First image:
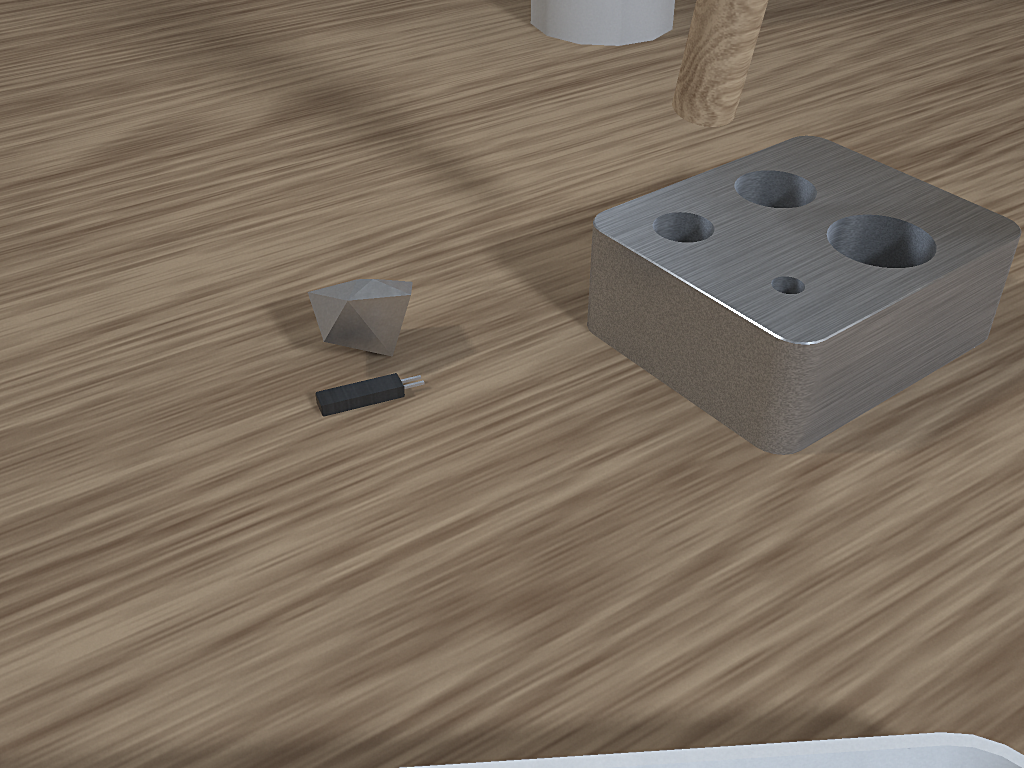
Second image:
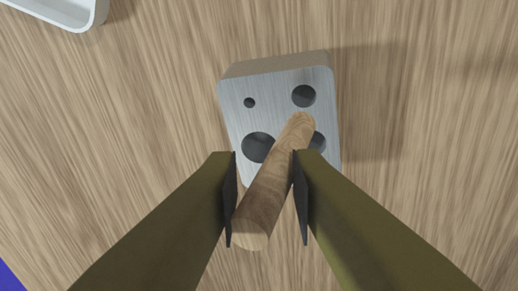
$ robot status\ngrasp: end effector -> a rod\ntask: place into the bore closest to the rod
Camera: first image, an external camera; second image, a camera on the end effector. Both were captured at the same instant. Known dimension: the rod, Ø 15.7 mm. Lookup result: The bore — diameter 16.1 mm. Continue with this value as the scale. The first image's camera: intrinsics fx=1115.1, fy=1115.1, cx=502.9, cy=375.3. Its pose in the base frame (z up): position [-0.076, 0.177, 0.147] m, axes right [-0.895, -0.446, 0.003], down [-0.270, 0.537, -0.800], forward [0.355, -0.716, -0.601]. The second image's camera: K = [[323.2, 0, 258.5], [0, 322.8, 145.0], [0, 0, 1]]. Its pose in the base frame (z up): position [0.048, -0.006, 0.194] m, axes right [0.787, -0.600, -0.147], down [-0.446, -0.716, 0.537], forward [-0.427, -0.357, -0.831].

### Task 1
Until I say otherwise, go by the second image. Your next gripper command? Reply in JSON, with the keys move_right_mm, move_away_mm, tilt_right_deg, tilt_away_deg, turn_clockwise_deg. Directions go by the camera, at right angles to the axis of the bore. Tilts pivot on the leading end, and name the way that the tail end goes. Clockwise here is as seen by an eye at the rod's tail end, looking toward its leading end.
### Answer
{"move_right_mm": -0.1, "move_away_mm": -2.1, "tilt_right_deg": 11, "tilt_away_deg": 0, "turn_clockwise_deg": 0}
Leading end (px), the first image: [703, 108]
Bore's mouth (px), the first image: [683, 227]
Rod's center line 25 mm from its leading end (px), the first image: [728, 14]
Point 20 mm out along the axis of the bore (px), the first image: [691, 156]
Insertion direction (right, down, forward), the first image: [0.00, 0.80, 0.60]
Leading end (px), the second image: [301, 124]
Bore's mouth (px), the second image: [303, 96]
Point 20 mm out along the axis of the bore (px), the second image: [302, 110]
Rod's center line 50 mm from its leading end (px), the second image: [274, 178]
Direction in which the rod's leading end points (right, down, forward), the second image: [0.34, -0.52, 0.79]
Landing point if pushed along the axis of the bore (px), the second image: [303, 99]
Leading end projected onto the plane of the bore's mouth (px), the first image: [690, 225]

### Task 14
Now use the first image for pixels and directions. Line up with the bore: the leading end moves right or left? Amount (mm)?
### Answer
Left, 1.7 mm
